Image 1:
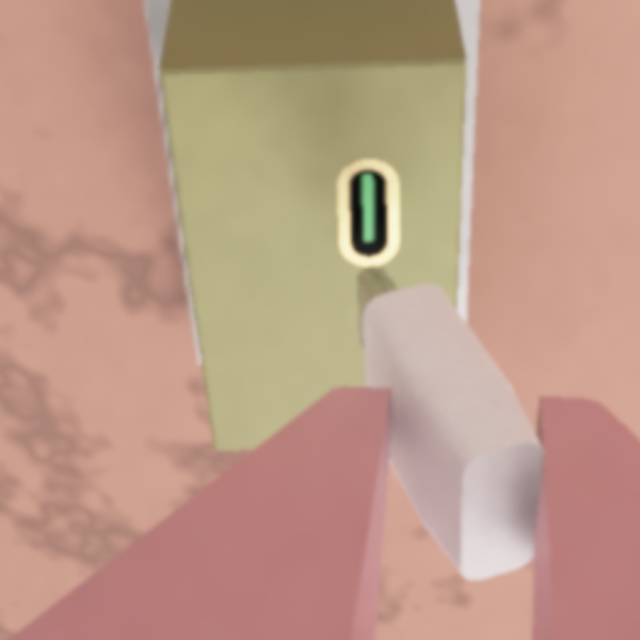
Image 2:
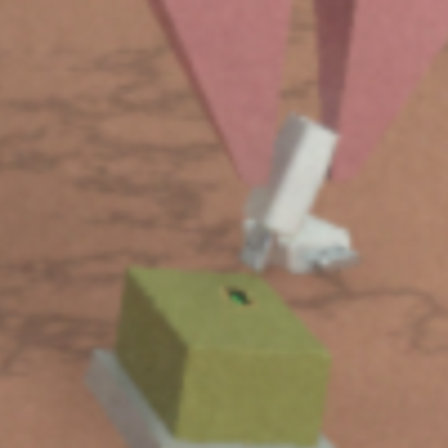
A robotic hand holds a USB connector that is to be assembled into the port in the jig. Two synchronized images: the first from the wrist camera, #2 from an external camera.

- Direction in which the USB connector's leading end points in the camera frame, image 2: [-0.41, 0.91, 0.07]
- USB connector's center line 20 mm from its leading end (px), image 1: [471, 465]
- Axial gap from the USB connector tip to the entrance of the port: 6.5 mm
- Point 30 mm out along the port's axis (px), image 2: [264, 116]
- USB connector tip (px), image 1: [371, 305]
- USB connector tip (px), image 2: [250, 266]
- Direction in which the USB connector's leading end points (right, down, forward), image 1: [-0.35, -0.56, 0.75]
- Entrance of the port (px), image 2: [238, 296]
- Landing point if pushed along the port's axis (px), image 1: [368, 255]
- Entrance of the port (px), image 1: [368, 214]
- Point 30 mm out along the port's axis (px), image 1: [386, 491]
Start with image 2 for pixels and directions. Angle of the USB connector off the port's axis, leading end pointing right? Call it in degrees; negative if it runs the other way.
-16
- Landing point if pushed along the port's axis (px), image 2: [244, 305]
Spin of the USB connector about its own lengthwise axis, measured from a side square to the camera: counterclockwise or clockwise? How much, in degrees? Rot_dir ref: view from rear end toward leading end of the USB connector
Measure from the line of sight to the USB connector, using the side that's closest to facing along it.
Can't tell exactly from this view: somewhere between 7 degrees counterclockwise and 47 degrees counterclockwise. I'd look again from closer, or from another side.
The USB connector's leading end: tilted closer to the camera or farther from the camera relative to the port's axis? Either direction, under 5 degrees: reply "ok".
Closer
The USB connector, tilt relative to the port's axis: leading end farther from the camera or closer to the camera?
Closer
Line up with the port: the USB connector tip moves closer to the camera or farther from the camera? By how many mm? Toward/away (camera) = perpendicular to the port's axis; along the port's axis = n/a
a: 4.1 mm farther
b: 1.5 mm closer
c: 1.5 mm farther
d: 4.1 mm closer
a
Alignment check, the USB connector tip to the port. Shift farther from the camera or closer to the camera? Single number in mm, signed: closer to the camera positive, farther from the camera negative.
-4.1
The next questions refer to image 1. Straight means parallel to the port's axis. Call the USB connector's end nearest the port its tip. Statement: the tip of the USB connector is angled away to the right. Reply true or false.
false
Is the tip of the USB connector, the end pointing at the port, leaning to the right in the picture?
No
